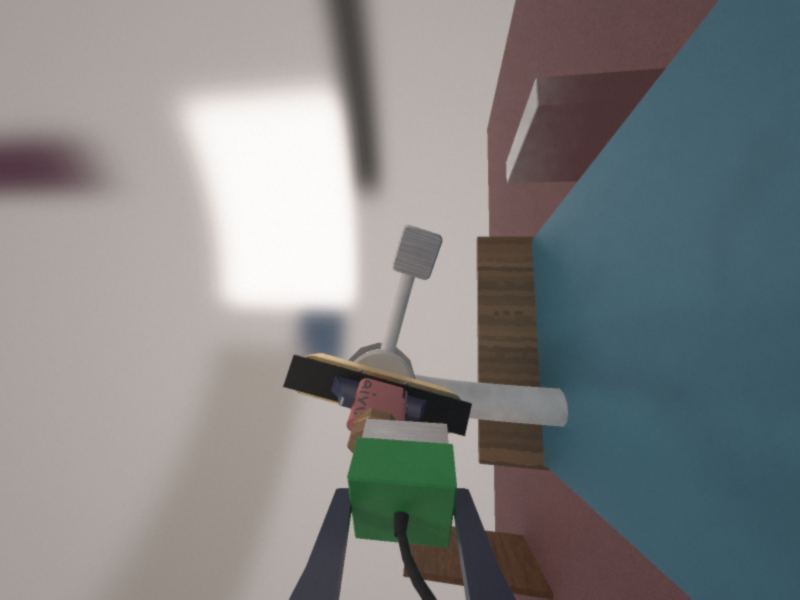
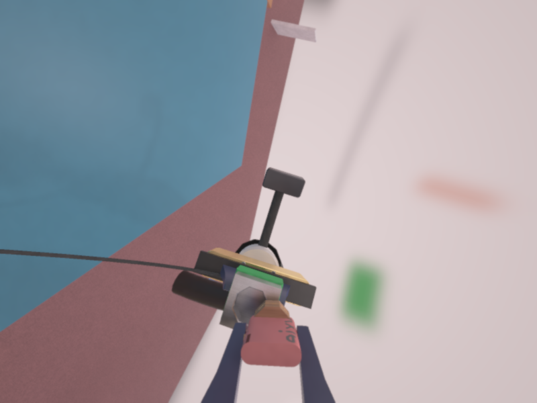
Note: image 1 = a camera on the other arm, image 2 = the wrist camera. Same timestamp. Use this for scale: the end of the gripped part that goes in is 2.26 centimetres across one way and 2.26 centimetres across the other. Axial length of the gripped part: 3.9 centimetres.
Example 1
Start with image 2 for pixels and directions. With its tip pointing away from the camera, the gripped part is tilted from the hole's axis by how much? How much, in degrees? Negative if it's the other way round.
-1
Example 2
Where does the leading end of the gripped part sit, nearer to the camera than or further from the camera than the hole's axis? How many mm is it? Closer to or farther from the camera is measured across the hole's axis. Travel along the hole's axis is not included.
4.0 mm further
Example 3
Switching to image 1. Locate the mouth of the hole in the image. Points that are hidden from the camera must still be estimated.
(406, 448)
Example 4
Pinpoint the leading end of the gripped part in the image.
(371, 447)
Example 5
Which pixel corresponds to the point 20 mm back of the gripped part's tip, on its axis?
(378, 413)
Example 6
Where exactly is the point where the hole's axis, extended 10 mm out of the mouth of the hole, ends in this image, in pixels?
(407, 430)
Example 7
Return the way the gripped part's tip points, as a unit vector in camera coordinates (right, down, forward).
[-0.09, 0.40, -0.91]
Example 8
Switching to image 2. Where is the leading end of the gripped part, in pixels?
(271, 317)
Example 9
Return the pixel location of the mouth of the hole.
(250, 306)
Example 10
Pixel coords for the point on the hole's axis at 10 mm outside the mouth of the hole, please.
(248, 312)
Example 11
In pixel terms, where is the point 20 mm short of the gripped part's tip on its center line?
(271, 333)
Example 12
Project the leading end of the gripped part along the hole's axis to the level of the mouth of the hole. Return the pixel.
(271, 316)
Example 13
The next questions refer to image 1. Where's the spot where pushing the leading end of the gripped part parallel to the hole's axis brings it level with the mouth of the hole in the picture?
(371, 449)
